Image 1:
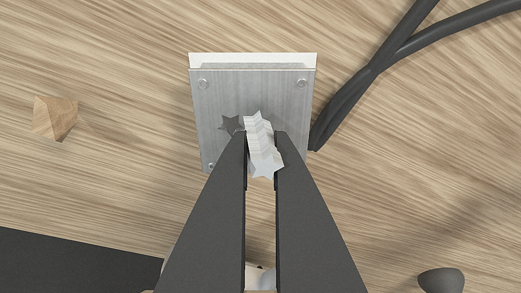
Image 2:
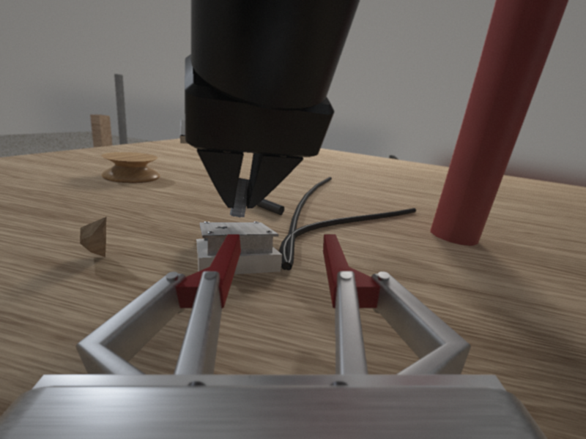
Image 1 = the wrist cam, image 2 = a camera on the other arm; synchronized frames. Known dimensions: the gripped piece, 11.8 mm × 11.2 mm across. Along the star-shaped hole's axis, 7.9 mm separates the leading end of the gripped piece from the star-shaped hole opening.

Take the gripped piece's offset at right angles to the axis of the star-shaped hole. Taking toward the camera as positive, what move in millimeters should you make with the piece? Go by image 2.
7.3 mm
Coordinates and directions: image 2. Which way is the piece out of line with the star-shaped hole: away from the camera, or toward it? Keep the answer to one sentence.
It is out of line away from the camera.
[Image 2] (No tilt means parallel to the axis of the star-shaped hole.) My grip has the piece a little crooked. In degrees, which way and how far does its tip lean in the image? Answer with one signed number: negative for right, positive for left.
8°
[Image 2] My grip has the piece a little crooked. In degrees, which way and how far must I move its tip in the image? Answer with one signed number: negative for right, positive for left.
-8°
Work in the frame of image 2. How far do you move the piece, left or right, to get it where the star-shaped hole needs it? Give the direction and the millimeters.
10.4 mm left
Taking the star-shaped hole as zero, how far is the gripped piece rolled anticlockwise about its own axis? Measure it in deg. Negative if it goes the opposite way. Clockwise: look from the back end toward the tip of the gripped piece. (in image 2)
19
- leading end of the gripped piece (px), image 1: (255, 122)
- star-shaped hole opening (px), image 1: (230, 125)
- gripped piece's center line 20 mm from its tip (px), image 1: (262, 150)
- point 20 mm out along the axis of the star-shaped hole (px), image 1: (226, 150)
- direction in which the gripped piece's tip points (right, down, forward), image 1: [-0.14, -0.57, 0.81]
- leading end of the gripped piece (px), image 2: (236, 216)
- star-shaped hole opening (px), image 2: (222, 227)
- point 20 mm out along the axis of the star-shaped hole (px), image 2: (223, 201)
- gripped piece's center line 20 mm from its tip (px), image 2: (240, 191)
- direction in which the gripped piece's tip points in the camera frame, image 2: [-0.18, 0.98, 0.10]
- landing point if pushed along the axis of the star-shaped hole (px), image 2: (236, 226)
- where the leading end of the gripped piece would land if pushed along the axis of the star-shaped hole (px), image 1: (255, 113)
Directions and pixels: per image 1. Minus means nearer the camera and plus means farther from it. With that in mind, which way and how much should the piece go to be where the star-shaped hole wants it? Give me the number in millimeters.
+7.1 mm
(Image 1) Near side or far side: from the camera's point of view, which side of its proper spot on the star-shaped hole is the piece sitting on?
Near side
